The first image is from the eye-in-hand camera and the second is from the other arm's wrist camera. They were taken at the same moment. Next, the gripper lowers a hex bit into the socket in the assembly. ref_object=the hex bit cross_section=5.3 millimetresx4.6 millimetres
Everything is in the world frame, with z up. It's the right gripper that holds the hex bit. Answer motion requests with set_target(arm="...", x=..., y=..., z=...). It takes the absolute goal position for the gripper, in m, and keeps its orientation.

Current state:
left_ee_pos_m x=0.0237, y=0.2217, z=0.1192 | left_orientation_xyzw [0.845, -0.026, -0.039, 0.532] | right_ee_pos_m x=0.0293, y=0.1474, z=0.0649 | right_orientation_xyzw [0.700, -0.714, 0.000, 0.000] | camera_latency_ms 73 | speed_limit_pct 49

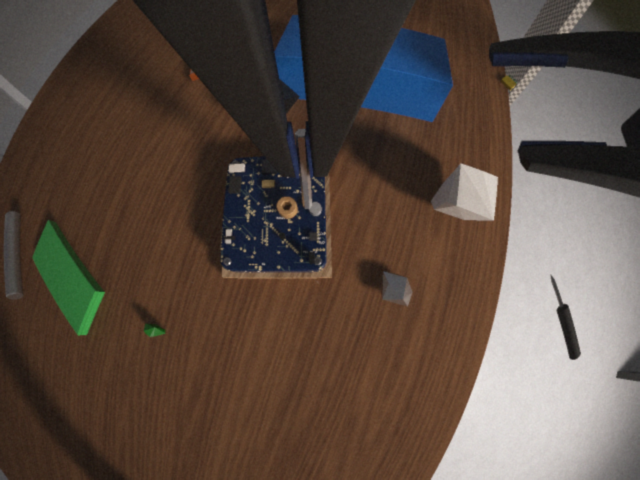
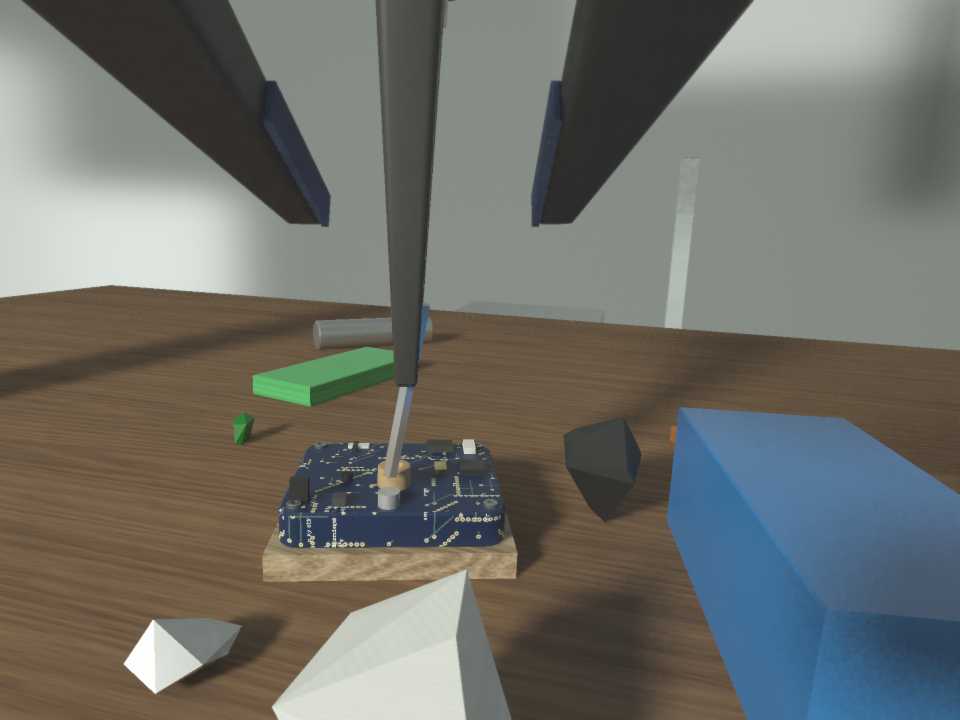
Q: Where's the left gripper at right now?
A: x=0.0237, y=0.2217, z=0.1192
